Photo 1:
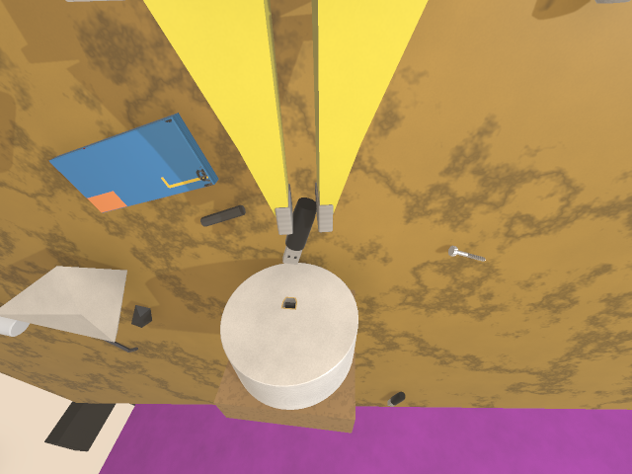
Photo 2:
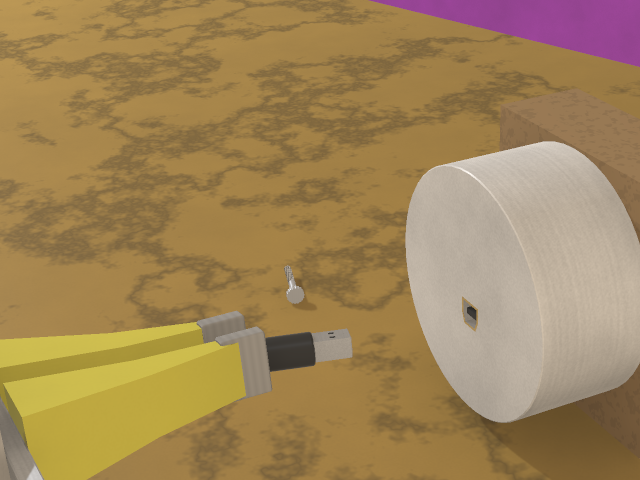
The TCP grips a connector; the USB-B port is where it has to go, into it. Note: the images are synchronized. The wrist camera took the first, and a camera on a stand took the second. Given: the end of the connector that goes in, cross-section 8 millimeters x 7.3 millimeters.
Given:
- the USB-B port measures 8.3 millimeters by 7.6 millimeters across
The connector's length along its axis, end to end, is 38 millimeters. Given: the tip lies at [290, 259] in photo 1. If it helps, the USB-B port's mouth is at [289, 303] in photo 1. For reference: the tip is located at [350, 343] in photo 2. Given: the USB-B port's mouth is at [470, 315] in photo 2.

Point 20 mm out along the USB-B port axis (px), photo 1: [286, 284]
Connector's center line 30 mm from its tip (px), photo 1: [303, 217]
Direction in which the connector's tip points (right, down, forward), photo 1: [-0.27, 0.71, 0.65]
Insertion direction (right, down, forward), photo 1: [0.02, 0.74, 0.67]
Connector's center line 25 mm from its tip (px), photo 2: [272, 354]
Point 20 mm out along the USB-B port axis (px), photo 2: [416, 330]
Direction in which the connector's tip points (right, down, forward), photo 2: [0.99, -0.13, 0.09]
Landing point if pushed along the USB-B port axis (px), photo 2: [464, 311]
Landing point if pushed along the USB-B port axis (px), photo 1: [295, 302]
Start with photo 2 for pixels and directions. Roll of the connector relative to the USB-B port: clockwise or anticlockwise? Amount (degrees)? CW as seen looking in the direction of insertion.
Anticlockwise, 10.2 degrees
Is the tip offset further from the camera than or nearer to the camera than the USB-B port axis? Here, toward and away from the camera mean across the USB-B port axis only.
Further
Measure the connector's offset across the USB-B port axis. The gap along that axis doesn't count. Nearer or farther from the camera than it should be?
farther
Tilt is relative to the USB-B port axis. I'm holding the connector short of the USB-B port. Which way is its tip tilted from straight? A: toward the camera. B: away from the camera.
A
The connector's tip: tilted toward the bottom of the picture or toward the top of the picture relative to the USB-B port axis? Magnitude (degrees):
Down, 8.0 degrees
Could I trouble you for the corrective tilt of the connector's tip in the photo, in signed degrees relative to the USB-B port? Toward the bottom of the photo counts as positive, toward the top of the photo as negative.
-8.0°
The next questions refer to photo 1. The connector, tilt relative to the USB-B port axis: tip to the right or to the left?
Left
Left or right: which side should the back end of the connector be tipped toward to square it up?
Left
